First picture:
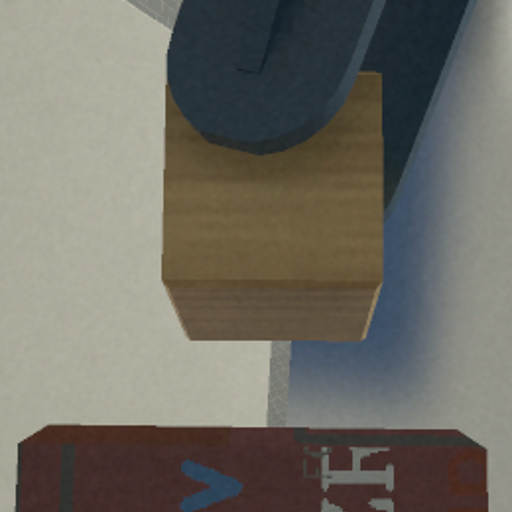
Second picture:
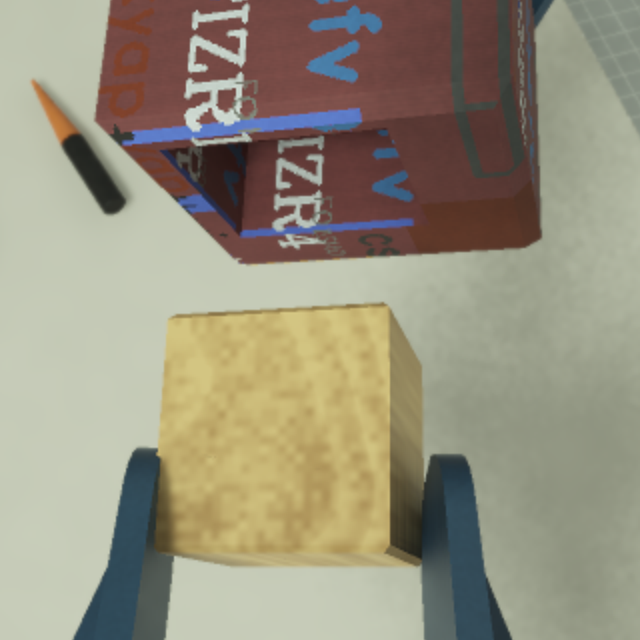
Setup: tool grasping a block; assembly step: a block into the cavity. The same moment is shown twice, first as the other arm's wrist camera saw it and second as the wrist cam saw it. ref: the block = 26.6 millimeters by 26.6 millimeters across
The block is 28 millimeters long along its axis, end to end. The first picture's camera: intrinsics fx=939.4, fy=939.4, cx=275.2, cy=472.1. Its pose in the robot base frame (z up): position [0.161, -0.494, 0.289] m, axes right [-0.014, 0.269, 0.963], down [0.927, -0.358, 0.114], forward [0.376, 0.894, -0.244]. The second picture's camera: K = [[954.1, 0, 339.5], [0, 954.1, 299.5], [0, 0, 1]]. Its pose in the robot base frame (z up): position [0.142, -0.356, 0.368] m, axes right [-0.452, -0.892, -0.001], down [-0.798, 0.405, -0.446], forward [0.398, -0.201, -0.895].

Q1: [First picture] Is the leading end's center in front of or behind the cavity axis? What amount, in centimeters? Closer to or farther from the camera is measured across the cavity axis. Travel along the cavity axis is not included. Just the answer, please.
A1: in front, 0.05 cm
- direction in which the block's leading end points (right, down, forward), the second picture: [0.01, -0.95, 0.32]
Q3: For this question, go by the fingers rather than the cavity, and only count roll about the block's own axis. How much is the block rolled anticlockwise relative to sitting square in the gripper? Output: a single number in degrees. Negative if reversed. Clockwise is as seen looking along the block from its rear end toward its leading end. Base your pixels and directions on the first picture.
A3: +15.1
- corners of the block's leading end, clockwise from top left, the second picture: (176, 314), (383, 302), (415, 359), (242, 367)
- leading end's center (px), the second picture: (304, 338)
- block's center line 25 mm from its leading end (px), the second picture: (299, 538)
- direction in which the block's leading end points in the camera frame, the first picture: [-0.01, 0.99, -0.11]
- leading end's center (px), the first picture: (274, 317)
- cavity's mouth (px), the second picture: (304, 190)
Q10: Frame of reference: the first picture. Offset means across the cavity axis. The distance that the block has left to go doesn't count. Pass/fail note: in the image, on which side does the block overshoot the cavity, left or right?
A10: Left
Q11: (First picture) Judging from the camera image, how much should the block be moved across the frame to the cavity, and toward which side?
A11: 2.2 mm toward the right
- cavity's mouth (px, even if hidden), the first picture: (289, 465)
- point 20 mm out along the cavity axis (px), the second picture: (296, 333)
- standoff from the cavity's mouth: 2.00 cm
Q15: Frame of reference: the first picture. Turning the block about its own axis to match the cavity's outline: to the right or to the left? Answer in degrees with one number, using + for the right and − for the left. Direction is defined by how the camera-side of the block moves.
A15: +2.4
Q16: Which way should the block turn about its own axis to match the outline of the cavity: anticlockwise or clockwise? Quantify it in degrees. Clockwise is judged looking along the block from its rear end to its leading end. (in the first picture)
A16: anticlockwise, 2.4°
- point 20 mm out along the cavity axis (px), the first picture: (290, 318)
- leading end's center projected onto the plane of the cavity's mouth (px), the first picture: (272, 464)
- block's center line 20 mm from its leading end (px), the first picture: (275, 174)
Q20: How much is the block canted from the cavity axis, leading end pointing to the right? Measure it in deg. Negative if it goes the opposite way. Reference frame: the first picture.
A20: 0.0
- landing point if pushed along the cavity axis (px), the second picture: (312, 196)
